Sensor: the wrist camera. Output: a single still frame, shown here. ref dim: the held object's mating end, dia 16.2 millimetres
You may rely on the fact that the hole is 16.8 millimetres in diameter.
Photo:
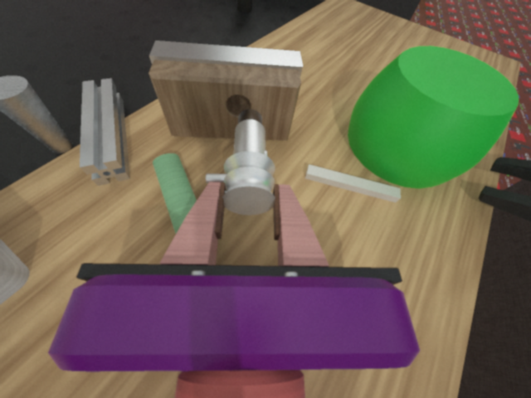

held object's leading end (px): (250, 118)
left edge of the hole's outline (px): (225, 105)
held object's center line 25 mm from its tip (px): (249, 144)
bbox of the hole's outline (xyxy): [225, 95, 250, 116]
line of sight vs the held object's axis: 38°
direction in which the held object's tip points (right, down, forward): [-0.03, -0.84, 0.54]
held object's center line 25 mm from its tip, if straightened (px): (250, 146)
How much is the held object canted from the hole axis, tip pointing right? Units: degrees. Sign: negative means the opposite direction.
1
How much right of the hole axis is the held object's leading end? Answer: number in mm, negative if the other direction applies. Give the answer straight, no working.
8.2
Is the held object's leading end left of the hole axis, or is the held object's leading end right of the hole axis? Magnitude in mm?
8.2 mm right
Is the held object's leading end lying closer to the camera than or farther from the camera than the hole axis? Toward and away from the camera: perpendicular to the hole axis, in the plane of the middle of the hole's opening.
farther
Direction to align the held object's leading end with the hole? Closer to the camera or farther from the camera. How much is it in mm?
3.8 mm closer
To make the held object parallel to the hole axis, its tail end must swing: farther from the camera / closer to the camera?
farther
